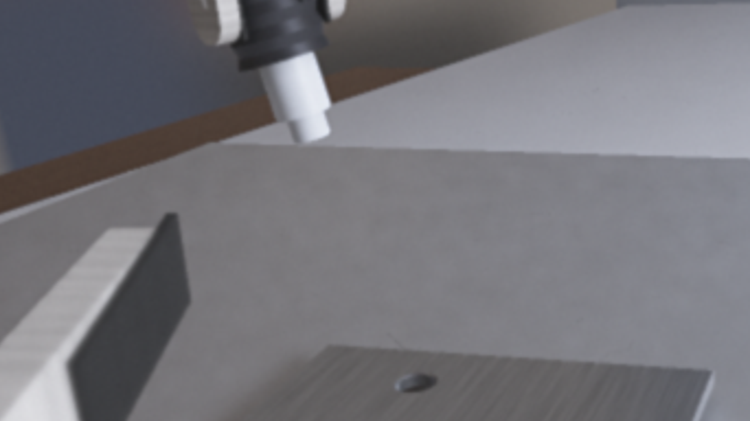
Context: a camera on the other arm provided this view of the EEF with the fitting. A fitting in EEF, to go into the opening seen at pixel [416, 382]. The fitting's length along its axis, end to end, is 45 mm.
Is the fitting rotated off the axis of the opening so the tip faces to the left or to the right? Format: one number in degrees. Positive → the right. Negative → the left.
9
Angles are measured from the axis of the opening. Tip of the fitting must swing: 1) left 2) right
1
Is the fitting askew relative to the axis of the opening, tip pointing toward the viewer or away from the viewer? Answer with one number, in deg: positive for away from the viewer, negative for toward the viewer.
-4
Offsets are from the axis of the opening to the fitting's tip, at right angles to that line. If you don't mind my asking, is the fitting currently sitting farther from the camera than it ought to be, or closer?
farther
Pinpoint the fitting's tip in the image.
(312, 138)
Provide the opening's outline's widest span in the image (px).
40 px
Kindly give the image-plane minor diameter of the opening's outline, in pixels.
17 px
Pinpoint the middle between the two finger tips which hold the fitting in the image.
(275, 30)
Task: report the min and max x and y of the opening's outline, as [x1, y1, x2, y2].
[396, 373, 436, 391]
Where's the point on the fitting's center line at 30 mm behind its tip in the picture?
(270, 14)
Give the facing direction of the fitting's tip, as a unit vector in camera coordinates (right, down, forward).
[0.27, 0.92, 0.30]
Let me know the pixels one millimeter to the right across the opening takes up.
3.9
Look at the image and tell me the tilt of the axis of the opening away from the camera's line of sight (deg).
64 deg
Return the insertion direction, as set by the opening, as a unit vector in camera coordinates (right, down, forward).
[0.11, 0.93, 0.34]
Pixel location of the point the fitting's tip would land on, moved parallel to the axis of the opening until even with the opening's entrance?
(355, 382)
